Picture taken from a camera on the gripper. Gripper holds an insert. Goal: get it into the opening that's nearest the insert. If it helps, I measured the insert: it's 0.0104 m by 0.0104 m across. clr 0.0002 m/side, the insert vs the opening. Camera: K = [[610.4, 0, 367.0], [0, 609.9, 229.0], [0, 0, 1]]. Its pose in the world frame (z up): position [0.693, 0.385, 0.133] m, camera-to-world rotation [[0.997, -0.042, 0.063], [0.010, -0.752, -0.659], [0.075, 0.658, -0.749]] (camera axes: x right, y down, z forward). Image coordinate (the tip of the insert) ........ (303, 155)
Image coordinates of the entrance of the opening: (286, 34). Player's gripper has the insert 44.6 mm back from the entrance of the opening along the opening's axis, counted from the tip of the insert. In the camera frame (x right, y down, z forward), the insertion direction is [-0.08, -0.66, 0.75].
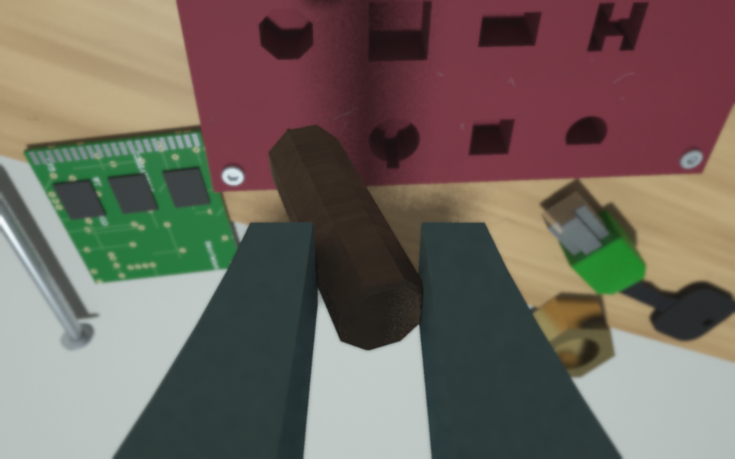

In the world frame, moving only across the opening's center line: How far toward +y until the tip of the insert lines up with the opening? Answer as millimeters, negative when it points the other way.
-0.8
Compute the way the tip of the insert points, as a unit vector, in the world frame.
[-0.28, 0.01, -0.96]
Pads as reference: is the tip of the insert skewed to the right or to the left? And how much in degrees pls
left, 20.3°
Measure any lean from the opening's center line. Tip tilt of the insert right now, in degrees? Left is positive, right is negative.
+15.9°
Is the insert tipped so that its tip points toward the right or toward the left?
Its tip points toward the left.
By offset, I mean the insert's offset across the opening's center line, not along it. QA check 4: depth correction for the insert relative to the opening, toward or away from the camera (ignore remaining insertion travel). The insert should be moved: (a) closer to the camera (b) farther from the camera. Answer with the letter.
b
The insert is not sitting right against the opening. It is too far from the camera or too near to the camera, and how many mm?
Too near to the camera, by 1.2 mm.
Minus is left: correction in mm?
-3.5 mm
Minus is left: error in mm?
3.5 mm
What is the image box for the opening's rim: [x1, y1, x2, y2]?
[258, 8, 313, 59]
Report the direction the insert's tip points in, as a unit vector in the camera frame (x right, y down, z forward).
[-0.35, -0.63, 0.70]
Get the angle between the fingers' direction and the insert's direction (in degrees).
21.7°
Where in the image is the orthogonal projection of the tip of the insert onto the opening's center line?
(279, 160)
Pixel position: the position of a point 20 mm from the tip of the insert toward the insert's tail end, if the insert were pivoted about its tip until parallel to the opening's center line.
(302, 247)
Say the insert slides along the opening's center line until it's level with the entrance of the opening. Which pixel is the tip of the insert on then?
(304, 30)
